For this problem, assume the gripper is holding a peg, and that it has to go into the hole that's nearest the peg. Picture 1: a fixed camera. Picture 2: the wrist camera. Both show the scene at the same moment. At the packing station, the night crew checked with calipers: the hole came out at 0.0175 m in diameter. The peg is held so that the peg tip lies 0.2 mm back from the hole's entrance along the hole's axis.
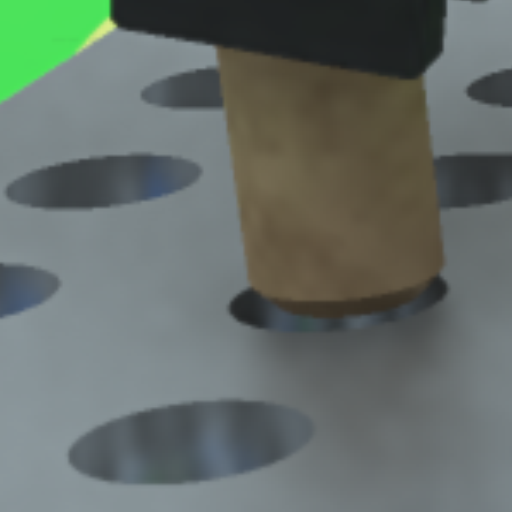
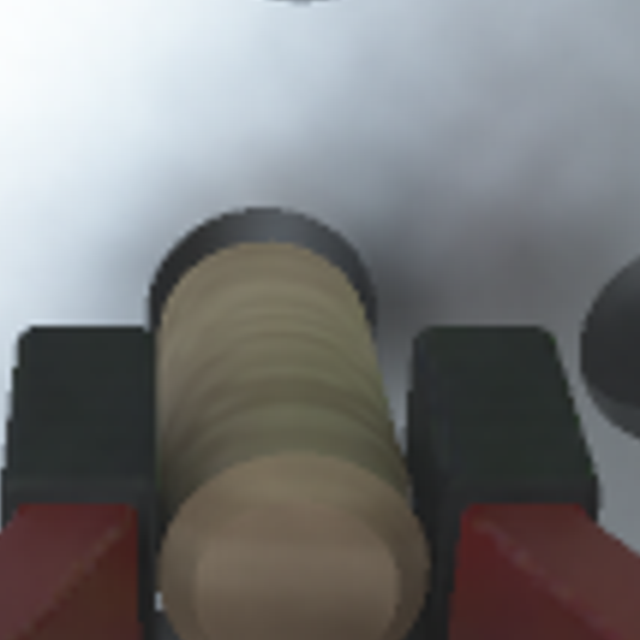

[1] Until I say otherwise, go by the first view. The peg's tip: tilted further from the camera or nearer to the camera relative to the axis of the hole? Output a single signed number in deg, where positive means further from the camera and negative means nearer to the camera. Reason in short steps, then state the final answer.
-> Tip at (350, 295)
10 mm back along its center line: (334, 172)
If it were straight, that would be at (334, 172)
The difference has a component of 0.0 px further from the camera
At about 3.35 px/mm, that's 0.0 / 3.35 = 0.0 mm
Its tail end leans asin(0.0 / 10) = 0° that way
So: 0
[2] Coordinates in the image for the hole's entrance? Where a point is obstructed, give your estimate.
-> (338, 297)
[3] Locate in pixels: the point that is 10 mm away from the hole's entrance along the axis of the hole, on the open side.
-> (322, 174)
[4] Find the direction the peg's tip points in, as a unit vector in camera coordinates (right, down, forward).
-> [0.05, 0.90, 0.43]
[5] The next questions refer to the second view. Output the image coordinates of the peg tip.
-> (261, 328)
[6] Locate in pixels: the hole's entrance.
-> (261, 315)
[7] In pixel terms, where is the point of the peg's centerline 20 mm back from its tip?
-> (276, 442)
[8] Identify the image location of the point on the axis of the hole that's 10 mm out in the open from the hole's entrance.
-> (268, 368)
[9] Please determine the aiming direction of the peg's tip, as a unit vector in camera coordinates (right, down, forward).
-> [0.00, -0.37, 0.93]
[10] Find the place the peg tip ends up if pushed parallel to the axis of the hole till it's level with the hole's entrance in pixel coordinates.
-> (261, 327)
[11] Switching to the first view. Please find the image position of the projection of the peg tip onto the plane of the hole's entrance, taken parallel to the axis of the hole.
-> (350, 296)
